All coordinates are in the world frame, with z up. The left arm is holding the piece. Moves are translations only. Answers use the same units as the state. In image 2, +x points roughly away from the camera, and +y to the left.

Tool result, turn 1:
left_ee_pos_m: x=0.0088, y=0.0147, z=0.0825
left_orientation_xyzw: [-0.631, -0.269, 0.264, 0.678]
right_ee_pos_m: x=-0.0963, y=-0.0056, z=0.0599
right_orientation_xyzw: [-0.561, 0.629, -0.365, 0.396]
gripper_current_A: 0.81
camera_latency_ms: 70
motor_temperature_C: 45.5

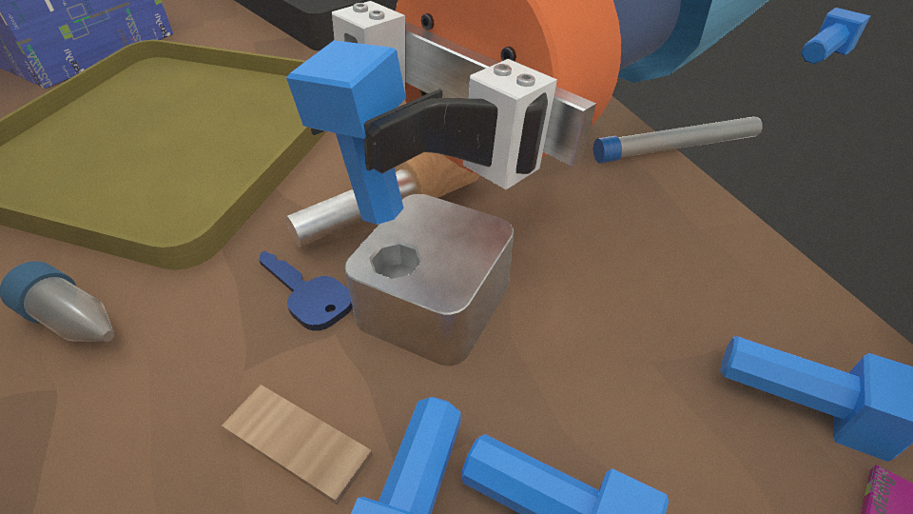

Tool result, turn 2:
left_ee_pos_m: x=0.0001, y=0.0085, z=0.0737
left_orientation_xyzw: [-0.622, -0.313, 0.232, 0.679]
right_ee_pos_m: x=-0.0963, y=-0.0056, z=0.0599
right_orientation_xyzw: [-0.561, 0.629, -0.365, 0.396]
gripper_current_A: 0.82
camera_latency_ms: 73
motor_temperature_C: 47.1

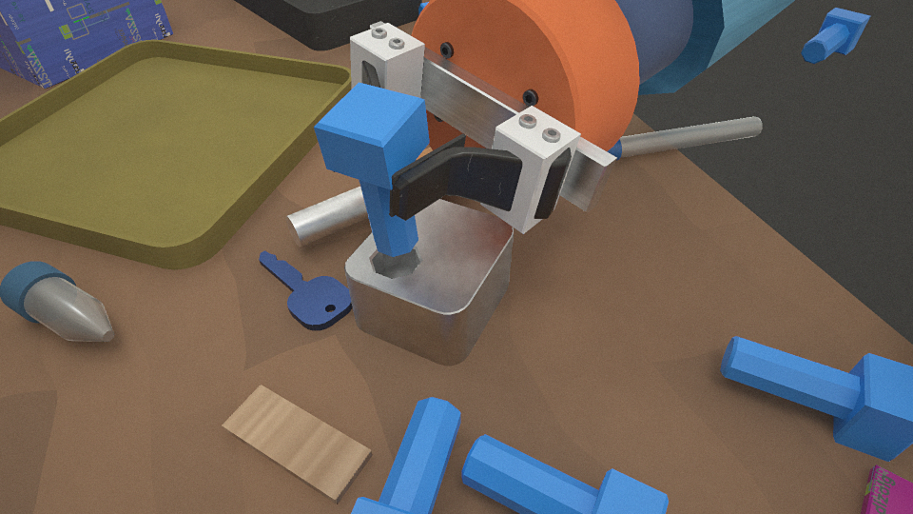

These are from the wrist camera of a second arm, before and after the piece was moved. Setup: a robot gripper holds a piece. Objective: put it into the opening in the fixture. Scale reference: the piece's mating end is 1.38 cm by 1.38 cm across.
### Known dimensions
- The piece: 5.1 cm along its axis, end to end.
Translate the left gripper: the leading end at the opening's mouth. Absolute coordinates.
x=0.0037, y=0.0098, z=0.0620
